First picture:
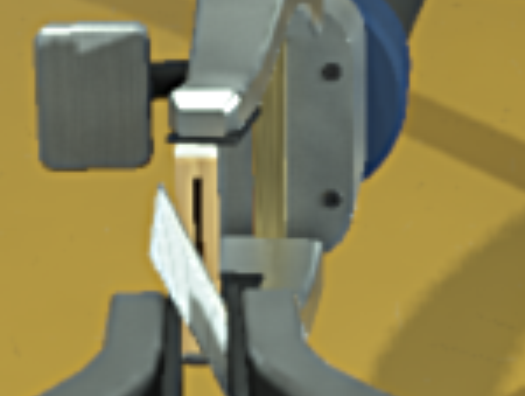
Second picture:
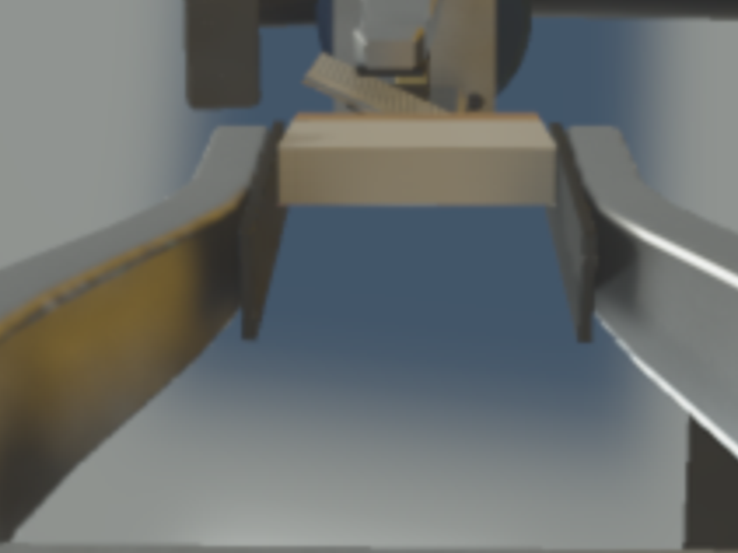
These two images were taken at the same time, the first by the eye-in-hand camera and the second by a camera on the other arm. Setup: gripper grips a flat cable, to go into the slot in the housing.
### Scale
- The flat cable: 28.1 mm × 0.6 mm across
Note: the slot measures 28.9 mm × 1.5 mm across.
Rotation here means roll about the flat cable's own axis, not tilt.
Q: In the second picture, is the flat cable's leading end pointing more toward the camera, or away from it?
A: toward
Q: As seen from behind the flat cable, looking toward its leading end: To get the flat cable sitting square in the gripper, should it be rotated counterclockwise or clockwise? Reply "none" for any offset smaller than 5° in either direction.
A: clockwise
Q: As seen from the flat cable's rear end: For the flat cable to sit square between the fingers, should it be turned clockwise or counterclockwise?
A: clockwise
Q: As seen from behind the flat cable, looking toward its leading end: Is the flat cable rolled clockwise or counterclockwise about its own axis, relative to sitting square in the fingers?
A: counterclockwise
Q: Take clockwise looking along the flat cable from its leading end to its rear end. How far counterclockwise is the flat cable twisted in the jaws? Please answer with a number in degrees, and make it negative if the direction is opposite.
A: -25
